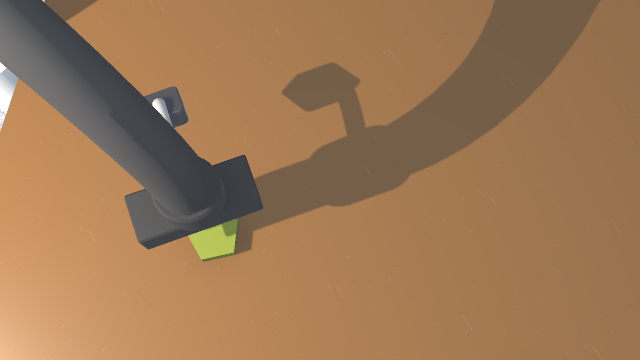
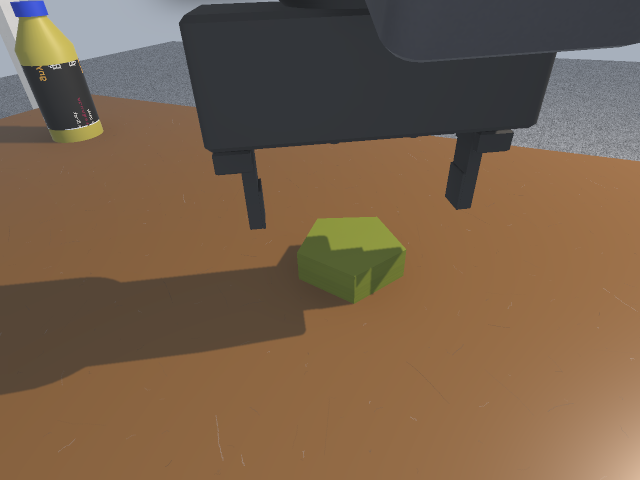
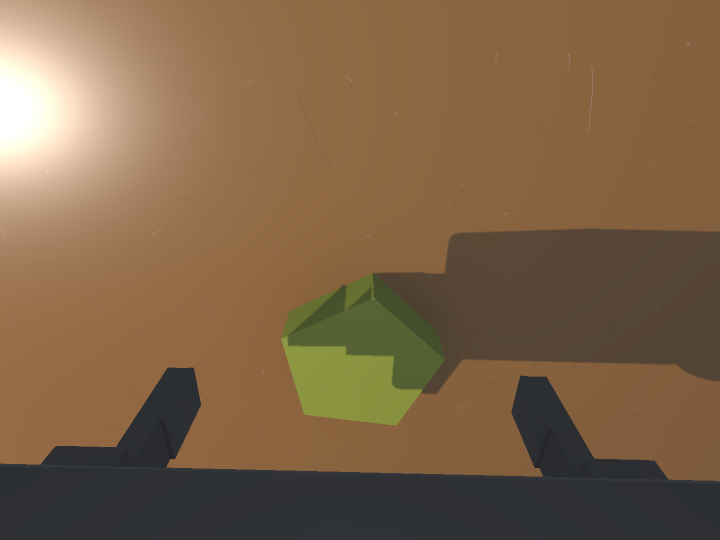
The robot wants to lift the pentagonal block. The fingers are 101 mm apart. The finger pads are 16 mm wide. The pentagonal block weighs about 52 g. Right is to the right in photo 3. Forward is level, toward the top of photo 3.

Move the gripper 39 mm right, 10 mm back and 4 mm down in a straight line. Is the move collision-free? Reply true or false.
true
